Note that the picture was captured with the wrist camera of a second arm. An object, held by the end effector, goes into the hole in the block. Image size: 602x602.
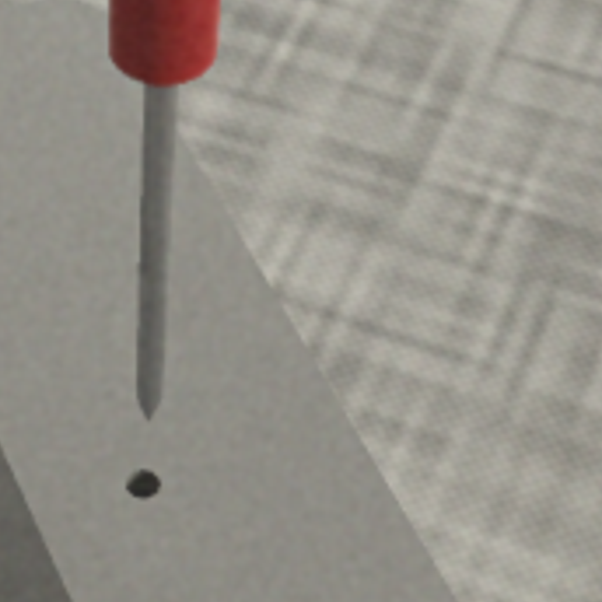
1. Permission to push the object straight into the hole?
Yes. It's lined up and straight, so guide it straight in.

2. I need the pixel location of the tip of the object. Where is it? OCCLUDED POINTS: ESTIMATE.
(148, 419)

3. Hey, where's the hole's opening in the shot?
(142, 483)

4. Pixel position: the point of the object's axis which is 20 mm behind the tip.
(155, 231)

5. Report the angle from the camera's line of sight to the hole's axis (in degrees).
35

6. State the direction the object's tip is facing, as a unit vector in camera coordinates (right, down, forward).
[-0.01, 0.51, 0.86]

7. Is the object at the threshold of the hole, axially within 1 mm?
no

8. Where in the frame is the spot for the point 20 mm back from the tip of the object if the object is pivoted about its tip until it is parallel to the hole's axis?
(155, 231)

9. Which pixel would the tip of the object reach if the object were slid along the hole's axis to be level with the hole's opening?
(145, 488)
